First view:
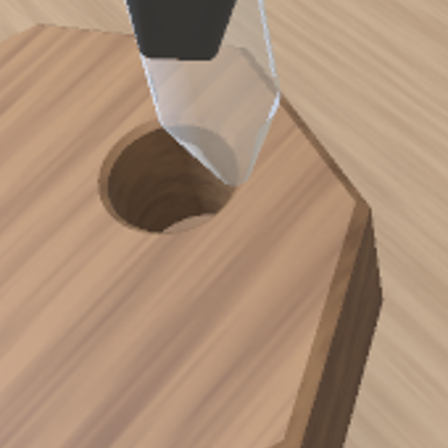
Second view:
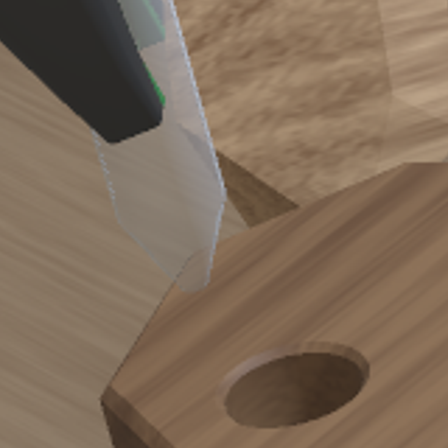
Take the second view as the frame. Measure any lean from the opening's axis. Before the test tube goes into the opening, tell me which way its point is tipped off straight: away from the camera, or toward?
Away
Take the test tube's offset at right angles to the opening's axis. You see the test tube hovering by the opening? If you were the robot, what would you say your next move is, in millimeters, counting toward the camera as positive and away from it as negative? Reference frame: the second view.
+9.4 mm
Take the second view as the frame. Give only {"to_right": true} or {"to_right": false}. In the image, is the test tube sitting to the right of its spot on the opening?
{"to_right": false}
